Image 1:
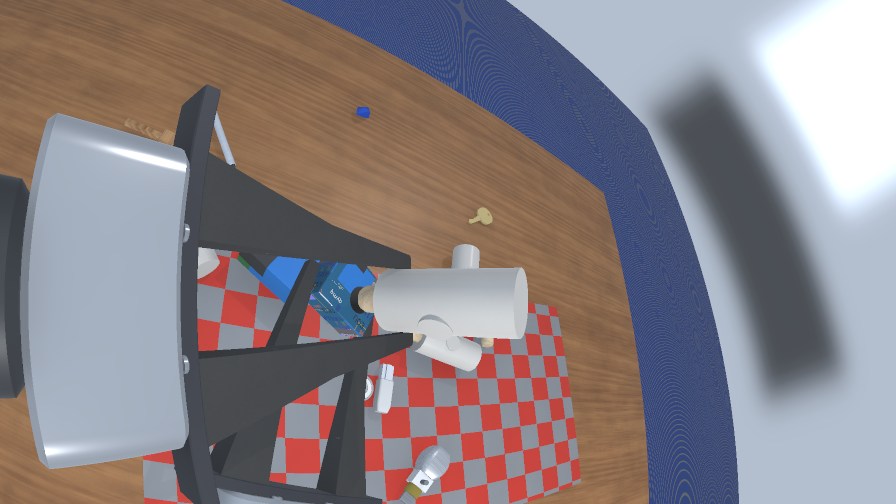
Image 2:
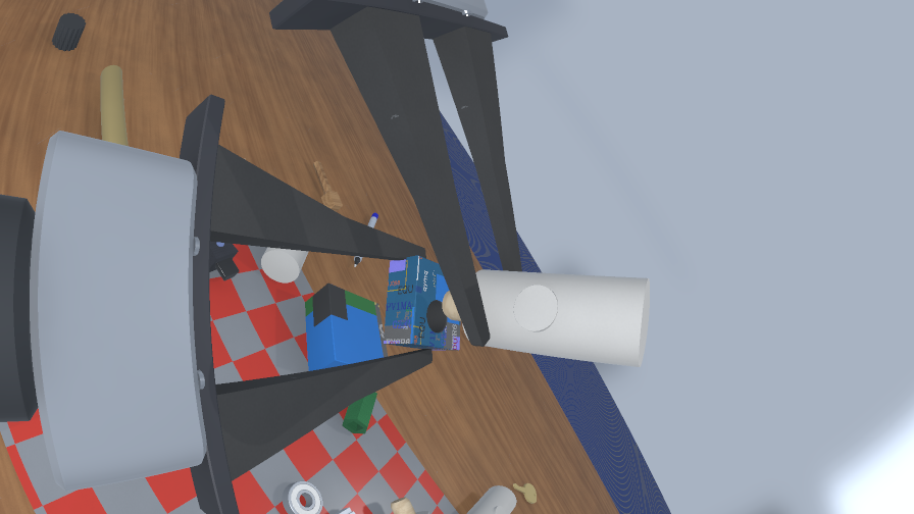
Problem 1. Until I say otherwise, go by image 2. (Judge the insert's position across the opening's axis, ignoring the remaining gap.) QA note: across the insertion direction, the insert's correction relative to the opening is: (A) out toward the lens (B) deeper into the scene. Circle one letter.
B

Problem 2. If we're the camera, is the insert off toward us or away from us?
toward us

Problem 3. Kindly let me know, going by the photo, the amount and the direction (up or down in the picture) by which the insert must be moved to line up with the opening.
Down, 6 mm

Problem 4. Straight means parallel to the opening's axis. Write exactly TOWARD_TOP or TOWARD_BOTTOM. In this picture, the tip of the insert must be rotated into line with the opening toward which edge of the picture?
TOWARD_BOTTOM

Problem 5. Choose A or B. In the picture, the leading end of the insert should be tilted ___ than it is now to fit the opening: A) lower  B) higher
A

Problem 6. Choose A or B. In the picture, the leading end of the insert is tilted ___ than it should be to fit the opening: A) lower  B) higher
B

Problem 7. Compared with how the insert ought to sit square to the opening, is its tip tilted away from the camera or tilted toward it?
Toward it
